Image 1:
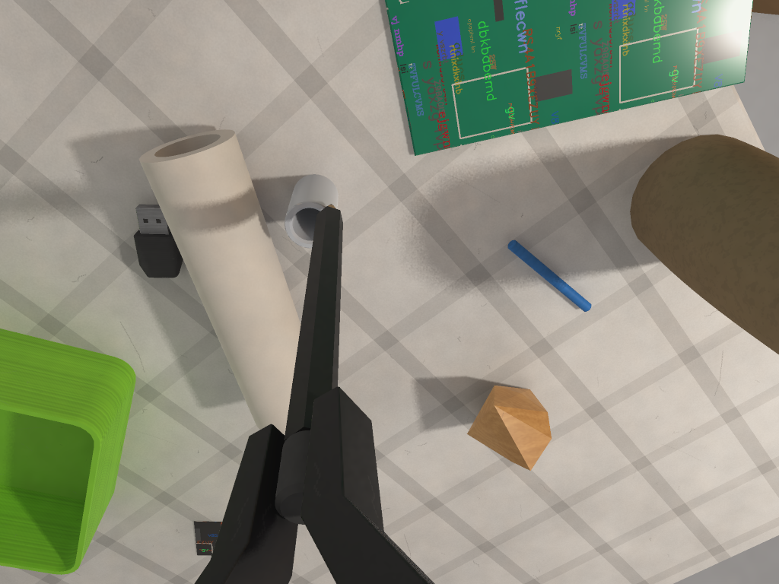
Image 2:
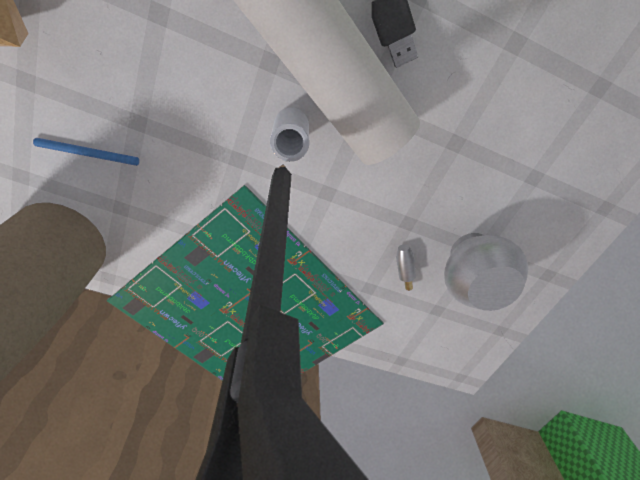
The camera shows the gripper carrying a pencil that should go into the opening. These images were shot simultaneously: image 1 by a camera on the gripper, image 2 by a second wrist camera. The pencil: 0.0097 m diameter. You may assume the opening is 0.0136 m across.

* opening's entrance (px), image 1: [310, 225]
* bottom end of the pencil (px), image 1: [331, 205]
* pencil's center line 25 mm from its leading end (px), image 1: [328, 231]
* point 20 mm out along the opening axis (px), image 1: [305, 248]
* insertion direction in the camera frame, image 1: [-0.05, -0.50, 0.86]
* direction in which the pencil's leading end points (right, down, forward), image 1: [-0.06, -0.49, 0.87]
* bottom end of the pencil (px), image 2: [283, 165]
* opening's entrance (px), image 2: [289, 143]
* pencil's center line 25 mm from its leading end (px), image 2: [280, 185]
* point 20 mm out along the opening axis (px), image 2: [288, 157]
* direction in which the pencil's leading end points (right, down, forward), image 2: [-0.03, -0.53, 0.85]
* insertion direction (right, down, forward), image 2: [-0.03, -0.52, 0.86]
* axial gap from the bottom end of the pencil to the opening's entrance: 0 mm
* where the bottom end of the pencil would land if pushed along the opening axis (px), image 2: [283, 164]
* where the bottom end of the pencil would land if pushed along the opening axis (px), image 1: [331, 205]
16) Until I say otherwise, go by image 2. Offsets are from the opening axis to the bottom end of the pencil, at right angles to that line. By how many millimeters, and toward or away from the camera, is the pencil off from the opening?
12 mm away from the camera.
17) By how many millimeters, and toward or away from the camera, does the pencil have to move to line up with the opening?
12 mm toward the camera.
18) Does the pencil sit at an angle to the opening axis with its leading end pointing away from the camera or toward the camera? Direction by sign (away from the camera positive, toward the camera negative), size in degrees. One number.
-1
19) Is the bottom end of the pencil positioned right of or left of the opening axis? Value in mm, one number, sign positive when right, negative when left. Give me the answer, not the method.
-2
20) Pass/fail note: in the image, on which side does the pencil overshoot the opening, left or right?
Left
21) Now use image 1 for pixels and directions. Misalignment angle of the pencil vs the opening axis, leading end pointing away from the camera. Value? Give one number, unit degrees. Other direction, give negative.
1
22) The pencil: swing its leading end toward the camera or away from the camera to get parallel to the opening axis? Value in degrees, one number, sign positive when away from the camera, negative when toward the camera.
-1
